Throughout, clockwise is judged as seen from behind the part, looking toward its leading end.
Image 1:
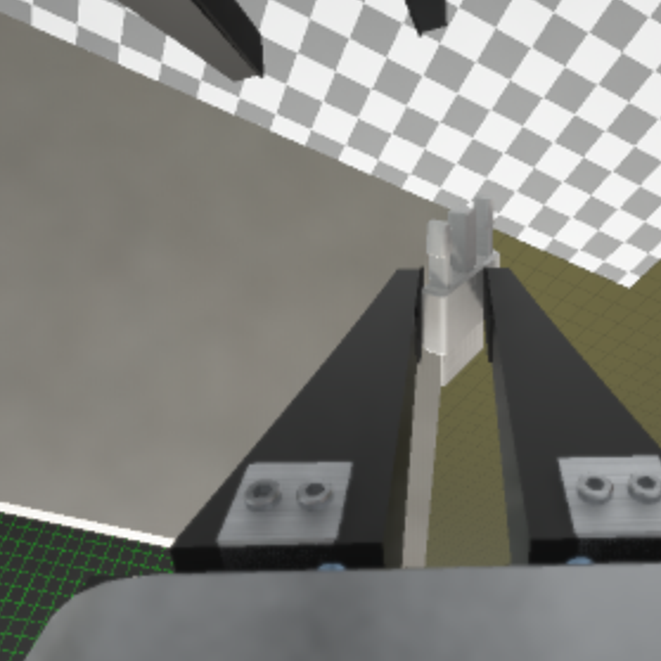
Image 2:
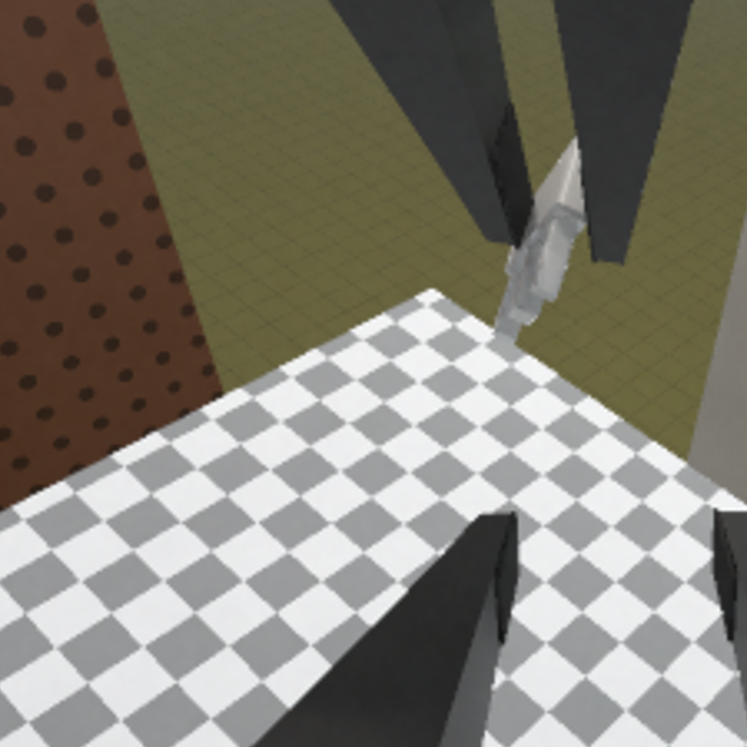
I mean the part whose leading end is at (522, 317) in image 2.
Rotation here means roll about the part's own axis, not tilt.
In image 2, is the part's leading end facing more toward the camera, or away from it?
toward
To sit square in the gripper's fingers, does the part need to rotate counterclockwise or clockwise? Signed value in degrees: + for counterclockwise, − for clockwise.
-30
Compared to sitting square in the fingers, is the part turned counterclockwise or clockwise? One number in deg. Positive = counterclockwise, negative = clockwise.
30
